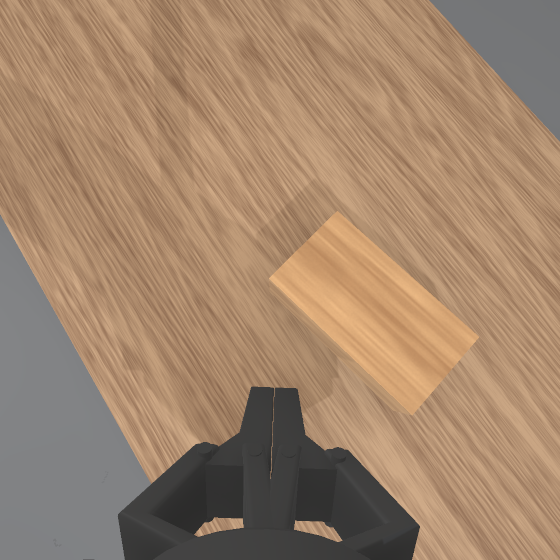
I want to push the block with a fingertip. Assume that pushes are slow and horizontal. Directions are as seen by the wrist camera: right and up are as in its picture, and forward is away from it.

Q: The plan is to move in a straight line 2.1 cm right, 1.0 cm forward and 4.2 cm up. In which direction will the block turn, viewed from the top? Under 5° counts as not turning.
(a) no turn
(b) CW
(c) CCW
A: b
